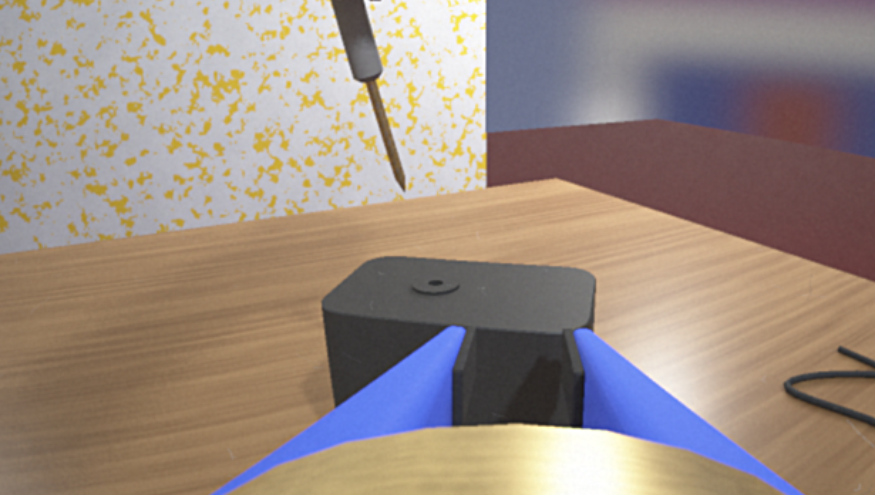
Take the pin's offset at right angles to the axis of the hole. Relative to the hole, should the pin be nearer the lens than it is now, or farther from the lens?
Nearer

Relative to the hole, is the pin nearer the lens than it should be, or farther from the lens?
Farther

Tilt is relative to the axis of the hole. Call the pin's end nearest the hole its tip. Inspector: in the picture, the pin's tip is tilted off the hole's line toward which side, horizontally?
Right

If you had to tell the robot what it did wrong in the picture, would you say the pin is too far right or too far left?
I'd say it's too far left.

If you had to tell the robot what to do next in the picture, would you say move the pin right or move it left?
I'd say move it right.

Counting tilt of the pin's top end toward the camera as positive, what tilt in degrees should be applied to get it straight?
-7°
